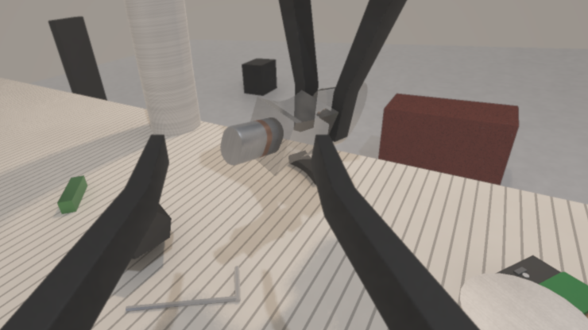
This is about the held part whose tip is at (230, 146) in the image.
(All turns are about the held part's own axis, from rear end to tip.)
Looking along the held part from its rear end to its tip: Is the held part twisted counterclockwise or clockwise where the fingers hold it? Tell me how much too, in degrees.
17° counterclockwise

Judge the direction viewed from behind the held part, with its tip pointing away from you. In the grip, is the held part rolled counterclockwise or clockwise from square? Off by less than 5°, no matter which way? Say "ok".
Counterclockwise

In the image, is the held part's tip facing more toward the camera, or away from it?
Toward
